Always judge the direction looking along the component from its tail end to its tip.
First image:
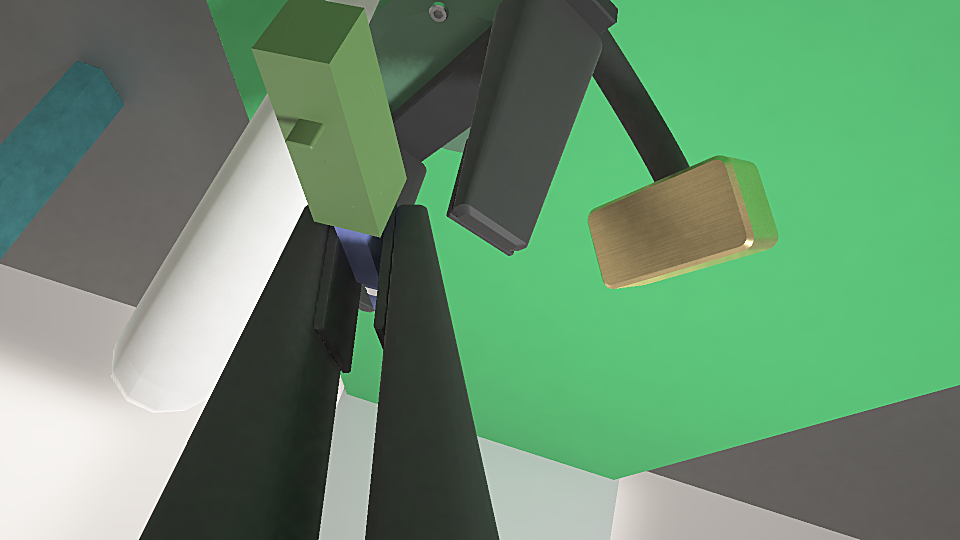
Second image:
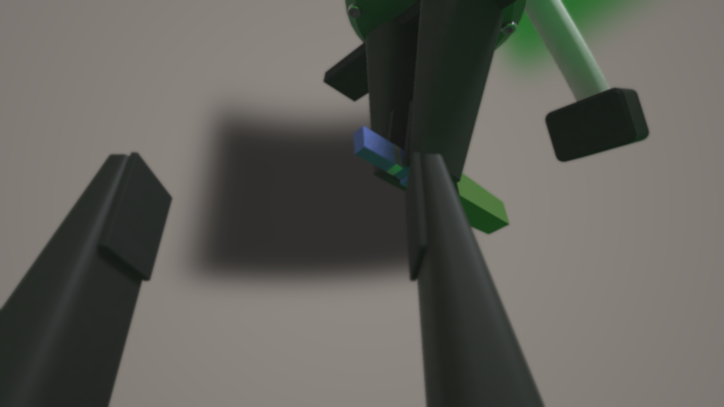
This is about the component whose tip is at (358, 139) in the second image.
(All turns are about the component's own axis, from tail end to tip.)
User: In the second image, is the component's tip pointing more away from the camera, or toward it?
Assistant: Toward
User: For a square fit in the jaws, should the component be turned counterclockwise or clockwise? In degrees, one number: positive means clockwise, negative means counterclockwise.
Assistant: -16
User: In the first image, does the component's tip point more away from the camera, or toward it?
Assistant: Away
